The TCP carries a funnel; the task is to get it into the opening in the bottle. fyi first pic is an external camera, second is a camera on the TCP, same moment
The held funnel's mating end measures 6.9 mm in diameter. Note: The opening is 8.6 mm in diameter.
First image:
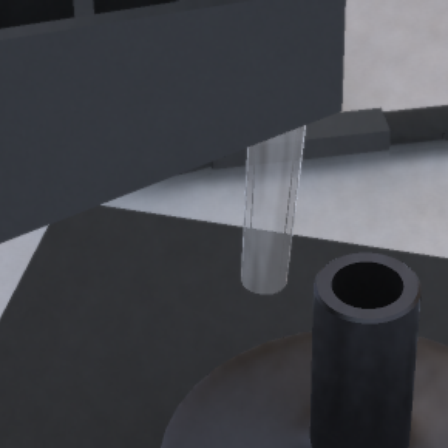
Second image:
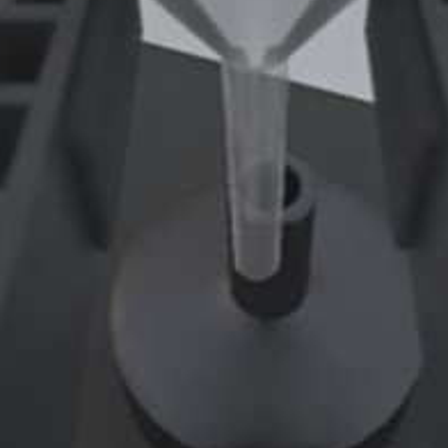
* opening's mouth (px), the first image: (367, 285)
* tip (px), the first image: (263, 279)
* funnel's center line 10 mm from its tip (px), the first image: (269, 213)
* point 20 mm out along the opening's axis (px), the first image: (374, 148)
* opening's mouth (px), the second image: (271, 185)
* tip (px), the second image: (257, 261)
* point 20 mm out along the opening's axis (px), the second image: (273, 86)
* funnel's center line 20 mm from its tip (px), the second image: (256, 155)
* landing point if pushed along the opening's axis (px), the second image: (257, 263)
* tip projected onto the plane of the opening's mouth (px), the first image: (263, 281)

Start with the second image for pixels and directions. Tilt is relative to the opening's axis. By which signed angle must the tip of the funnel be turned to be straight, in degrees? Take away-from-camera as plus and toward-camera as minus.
+4°

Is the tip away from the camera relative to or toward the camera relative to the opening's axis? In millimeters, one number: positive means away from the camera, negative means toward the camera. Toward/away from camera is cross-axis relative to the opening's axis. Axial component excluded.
-12.2

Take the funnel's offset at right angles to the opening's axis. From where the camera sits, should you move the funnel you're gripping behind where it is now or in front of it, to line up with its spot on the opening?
Behind

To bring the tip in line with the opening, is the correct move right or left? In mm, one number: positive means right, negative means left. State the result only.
1.8

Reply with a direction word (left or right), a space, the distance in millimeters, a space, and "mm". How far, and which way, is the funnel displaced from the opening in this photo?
left 1.8 mm

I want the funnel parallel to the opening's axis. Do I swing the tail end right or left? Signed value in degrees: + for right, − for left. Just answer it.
1
